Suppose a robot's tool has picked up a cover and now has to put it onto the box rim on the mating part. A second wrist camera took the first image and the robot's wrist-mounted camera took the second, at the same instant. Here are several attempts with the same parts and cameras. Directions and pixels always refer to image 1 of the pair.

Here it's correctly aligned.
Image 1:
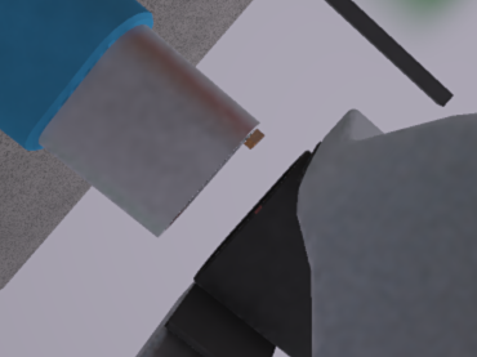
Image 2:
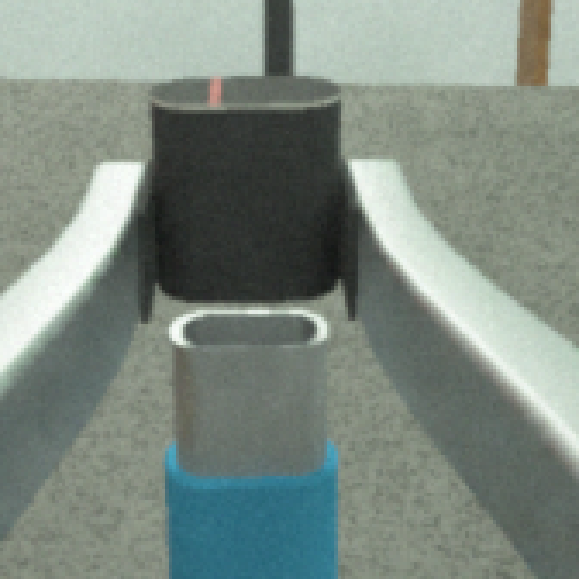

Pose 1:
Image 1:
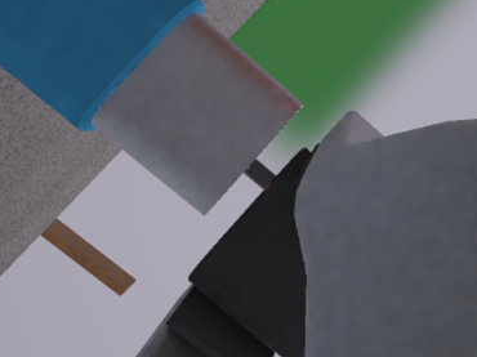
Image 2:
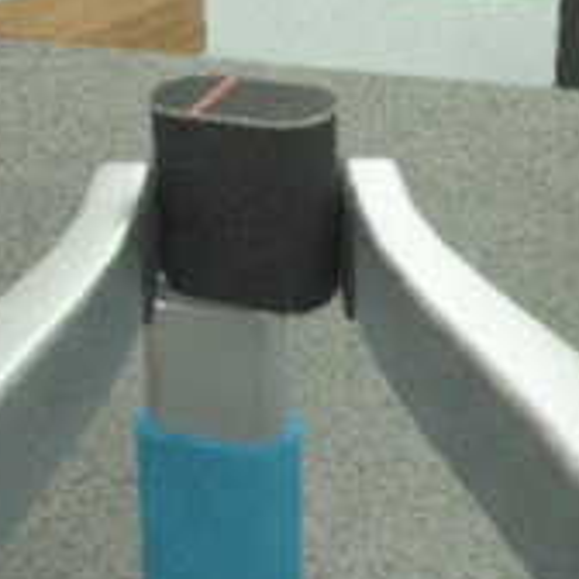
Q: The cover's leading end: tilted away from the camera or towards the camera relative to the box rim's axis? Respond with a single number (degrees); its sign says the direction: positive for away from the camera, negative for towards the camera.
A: 5

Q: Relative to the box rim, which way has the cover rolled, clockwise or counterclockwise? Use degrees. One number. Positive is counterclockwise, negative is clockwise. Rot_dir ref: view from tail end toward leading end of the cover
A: -5

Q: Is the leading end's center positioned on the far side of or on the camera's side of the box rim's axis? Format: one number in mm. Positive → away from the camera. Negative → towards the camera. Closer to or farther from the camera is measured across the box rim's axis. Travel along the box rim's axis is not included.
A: -2.2
